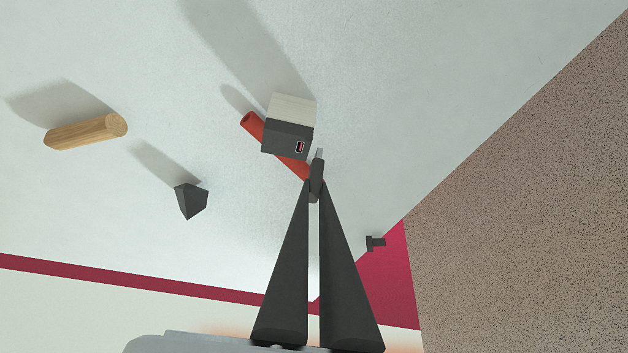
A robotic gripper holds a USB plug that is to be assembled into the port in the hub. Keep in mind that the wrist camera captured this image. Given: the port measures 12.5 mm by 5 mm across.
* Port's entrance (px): (299, 147)
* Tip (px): (318, 152)
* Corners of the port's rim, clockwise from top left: (298, 141), (304, 142), (301, 152), (295, 151)
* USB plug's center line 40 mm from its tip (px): (312, 194)
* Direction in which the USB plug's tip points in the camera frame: [0.12, -0.84, 0.53]
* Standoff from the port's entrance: 7 mm
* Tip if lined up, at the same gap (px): (298, 152)
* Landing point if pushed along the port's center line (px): (319, 146)

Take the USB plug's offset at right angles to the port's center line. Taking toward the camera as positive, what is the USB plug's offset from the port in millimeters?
4 mm

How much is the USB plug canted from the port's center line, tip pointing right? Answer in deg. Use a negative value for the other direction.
2

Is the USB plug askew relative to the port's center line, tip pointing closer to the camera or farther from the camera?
Closer
